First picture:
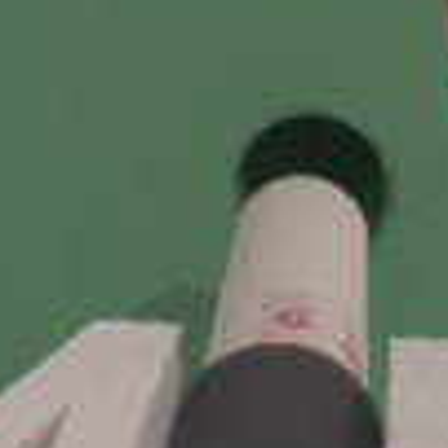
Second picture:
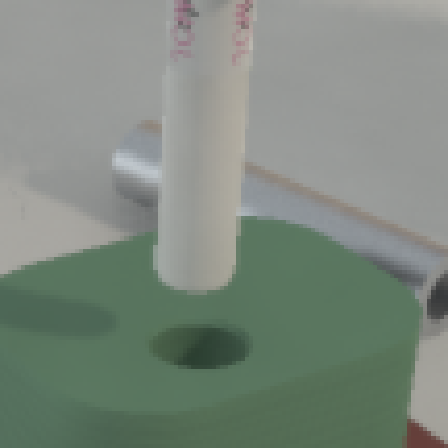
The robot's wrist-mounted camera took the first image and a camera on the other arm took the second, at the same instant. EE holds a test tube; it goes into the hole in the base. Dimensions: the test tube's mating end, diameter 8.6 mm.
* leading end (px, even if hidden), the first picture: (301, 238)
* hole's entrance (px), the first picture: (310, 192)
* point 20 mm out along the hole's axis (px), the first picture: (301, 277)
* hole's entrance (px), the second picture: (198, 342)
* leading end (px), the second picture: (194, 275)
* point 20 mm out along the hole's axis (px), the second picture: (210, 175)
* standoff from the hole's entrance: 8.3 mm
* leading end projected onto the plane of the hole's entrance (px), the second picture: (190, 342)
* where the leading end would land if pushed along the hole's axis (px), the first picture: (305, 205)

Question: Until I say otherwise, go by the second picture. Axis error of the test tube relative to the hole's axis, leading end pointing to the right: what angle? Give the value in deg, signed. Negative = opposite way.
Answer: 0.2
